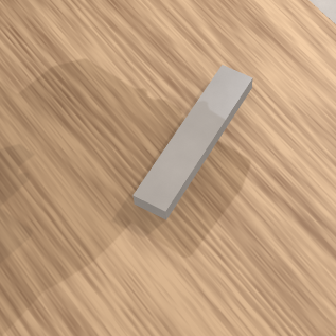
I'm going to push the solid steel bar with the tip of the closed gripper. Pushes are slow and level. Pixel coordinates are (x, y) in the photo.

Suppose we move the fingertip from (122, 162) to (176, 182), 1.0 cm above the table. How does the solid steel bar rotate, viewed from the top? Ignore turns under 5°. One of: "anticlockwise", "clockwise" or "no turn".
anticlockwise
